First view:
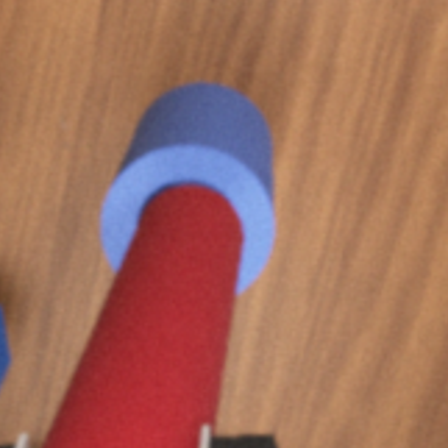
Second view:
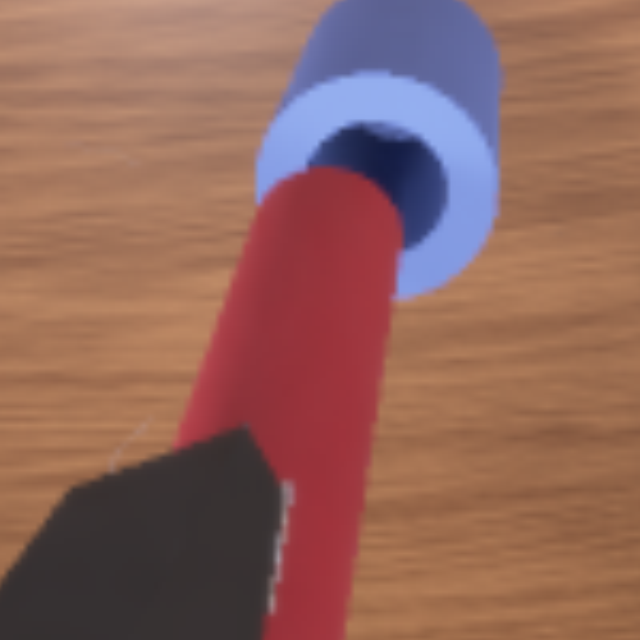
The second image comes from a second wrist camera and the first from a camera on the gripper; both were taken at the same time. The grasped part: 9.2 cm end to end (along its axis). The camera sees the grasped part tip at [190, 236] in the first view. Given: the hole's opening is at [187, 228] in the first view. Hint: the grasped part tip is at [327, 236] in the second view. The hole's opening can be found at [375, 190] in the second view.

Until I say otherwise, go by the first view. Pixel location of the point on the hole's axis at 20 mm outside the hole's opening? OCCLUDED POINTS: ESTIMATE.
[178, 278]
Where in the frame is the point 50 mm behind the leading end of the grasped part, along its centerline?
[142, 404]
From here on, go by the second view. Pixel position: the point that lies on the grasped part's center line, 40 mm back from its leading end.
[277, 436]
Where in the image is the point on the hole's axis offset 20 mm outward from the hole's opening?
[359, 261]
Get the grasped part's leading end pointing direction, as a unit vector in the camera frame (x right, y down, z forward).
[0.00, -0.29, 0.96]
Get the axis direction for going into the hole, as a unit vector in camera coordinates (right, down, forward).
[0.00, -0.26, 0.97]
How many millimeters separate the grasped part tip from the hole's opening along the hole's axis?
13 mm
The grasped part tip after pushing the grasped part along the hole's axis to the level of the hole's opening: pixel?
[340, 190]
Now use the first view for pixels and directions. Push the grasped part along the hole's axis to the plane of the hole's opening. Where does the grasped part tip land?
[196, 206]
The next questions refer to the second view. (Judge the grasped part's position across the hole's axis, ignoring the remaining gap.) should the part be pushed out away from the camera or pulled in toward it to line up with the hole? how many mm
pulled in toward the camera, 1 mm
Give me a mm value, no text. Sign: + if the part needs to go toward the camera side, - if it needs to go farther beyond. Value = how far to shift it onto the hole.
1
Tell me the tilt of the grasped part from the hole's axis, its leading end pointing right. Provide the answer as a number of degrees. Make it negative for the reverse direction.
-1
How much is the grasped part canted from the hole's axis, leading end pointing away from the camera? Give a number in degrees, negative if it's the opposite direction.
-2
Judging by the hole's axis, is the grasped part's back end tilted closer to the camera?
no
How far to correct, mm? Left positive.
-4 mm
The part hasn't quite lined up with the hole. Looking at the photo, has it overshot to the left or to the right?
It has overshot to the left.
